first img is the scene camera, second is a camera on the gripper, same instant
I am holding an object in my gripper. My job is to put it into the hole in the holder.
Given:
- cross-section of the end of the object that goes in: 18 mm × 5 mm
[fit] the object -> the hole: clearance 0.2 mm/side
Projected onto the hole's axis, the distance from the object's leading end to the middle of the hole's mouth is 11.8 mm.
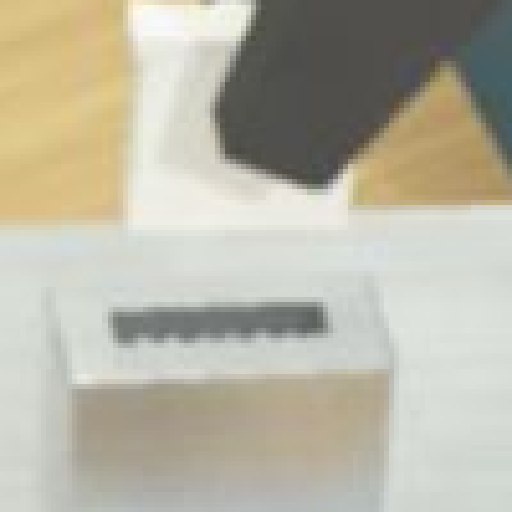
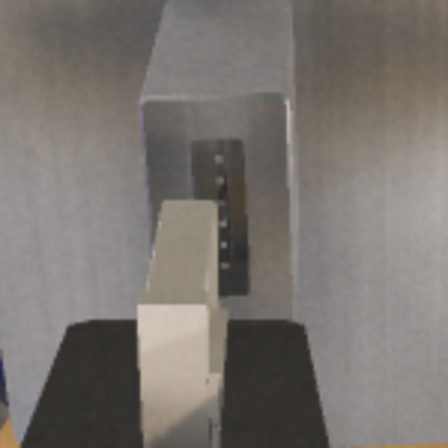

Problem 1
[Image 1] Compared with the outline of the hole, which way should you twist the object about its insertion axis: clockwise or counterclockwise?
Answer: Twist it counterclockwise.
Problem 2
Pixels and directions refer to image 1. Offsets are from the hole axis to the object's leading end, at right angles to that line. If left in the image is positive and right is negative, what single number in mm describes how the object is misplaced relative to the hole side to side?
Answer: -0.6 mm
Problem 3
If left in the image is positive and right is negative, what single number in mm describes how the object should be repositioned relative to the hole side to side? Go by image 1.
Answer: +0.6 mm
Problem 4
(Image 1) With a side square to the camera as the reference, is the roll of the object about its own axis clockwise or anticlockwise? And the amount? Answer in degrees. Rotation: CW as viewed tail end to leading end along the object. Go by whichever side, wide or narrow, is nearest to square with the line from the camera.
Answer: Anticlockwise, 10.3°
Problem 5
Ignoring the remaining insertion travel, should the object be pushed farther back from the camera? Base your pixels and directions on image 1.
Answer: Yes.
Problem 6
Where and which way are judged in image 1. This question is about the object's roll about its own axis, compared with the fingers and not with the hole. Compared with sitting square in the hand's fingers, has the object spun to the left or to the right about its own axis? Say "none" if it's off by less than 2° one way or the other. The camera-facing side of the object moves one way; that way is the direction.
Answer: none
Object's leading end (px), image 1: (232, 217)
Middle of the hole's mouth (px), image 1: (218, 322)
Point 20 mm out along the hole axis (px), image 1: (231, 118)
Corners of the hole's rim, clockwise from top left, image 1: (105, 310), (321, 300), (332, 335), (114, 345)
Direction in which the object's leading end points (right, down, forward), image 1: [-0.04, 0.84, 0.54]
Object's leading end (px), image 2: (191, 281)
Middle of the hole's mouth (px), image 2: (221, 220)
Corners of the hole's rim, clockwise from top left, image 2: (189, 139), (243, 138), (251, 295), (200, 297)
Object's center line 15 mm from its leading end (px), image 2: (178, 377)
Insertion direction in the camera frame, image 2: [-0.11, -0.43, 0.90]
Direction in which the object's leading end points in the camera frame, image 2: [-0.11, -0.46, 0.88]
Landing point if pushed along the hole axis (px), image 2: (200, 222)
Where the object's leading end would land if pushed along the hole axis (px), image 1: (225, 336)
